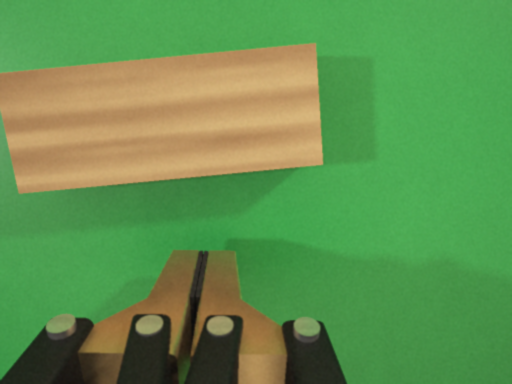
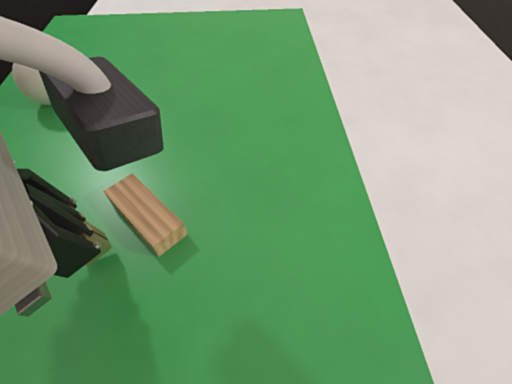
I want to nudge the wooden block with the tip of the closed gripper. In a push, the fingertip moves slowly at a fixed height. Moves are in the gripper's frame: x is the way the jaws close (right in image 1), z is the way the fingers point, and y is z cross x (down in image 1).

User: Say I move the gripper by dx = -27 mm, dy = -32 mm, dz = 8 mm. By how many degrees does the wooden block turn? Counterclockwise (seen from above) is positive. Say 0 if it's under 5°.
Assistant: -27

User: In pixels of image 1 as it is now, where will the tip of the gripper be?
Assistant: [90, 150]
